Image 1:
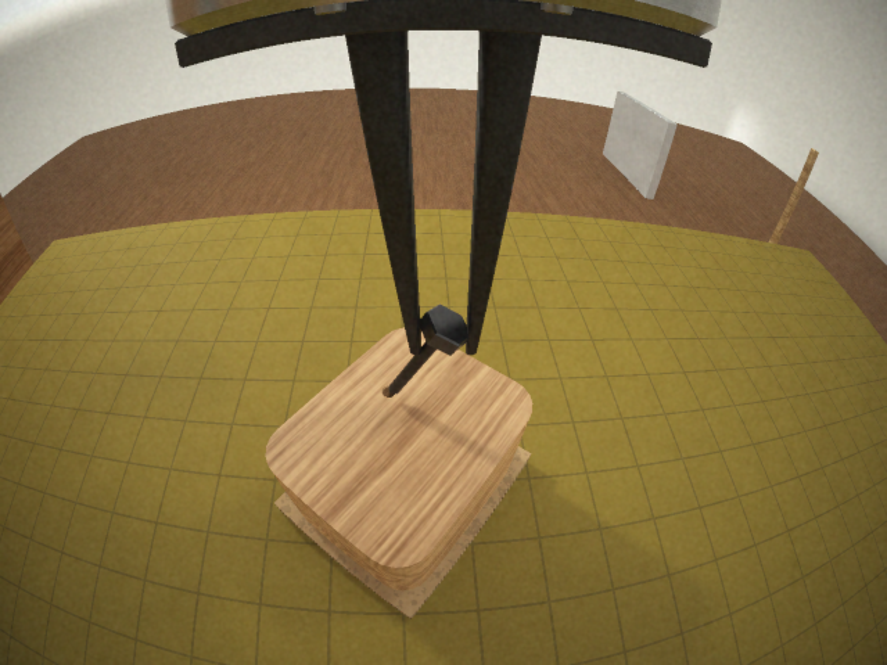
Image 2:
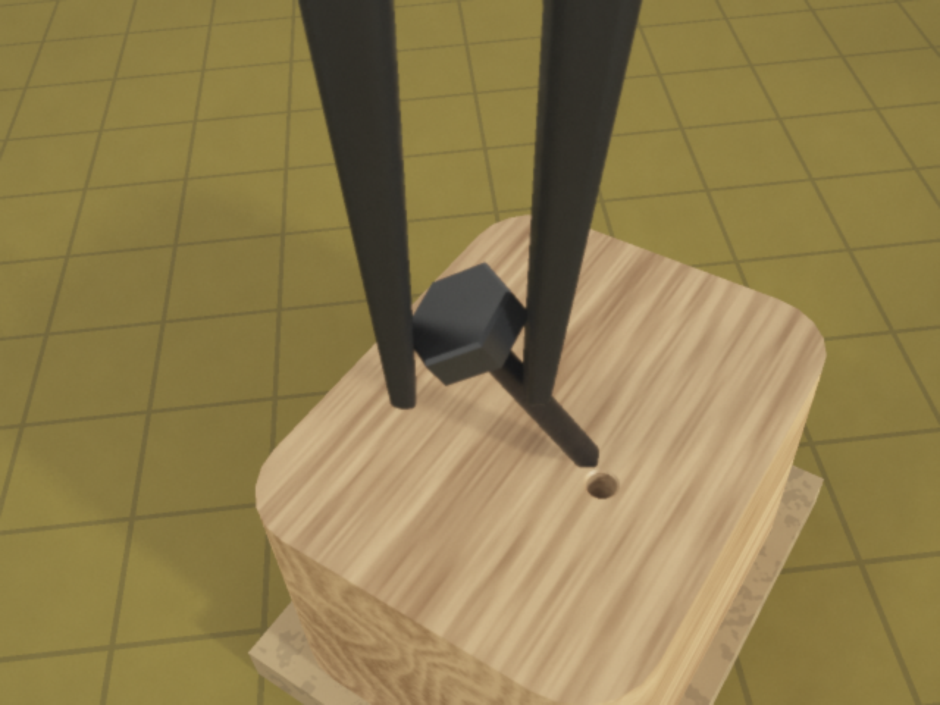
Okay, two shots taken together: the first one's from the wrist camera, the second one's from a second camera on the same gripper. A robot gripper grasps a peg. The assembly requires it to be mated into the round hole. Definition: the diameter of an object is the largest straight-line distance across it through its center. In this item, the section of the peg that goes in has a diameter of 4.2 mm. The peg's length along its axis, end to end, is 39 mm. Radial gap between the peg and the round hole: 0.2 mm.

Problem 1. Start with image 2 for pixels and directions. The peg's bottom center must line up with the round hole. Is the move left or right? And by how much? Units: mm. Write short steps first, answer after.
Bottom at (593, 463), round hole at (601, 484)
Gap along the axis ≈ 2.4 mm
Pushed straight in, it lands at (593, 472)
Its miss has a component of 9.1 px left
Scale that way ≈ 6.77 px/mm
Offset = 9.1 / 6.77 = 1.3 mm
So: right, 1.3 mm

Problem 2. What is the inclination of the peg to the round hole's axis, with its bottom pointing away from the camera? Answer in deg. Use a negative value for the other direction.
6

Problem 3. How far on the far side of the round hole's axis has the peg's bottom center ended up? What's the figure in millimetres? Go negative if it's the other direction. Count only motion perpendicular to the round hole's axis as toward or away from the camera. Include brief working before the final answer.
Image 2: bottom at (593, 463), round hole at (601, 484)
Image 1: bottom at (390, 392), round hole at (389, 391)
Let g be the gap along the axis, d the offset away from image 2's camera, and s the offset to the right in image 2
s ≈ -1.3 mm
In image 2 it looks 2.9 mm out along the axis: 0.57 g + 0.82 d + 0.01 s = 2.9
In image 1 it looks -0.4 mm out along the axis: 0.59 g - 0.76 d + 0.26 s = -0.4
Solving: g = 2.4 mm, d = 1.9 mm
So: 1.9

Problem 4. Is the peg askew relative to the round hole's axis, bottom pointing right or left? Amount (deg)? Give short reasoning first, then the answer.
Bottom at (593, 463)
30 mm back along its center line: (491, 351)
If it were straight, that would be at (603, 323)
The difference has a component of 109.8 px left
At about 7.88 px/mm, that's 109.8 / 7.88 = 13.9 mm
Its top leans asin(13.9 / 30) = 28° that way, so its bottom points right
So: right, 28 degrees

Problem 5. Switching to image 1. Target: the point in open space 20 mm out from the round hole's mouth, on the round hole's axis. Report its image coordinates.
(386, 355)

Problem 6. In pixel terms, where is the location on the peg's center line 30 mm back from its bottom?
(434, 342)

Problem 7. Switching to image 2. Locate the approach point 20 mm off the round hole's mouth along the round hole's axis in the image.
(608, 398)

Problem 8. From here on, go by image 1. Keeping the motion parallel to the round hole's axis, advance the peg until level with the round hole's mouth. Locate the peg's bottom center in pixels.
(391, 396)
